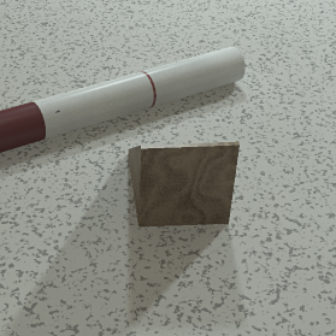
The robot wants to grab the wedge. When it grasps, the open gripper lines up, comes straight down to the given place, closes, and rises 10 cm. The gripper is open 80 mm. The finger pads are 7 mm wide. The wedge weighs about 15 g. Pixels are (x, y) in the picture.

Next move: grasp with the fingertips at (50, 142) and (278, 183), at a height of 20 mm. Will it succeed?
Yes.
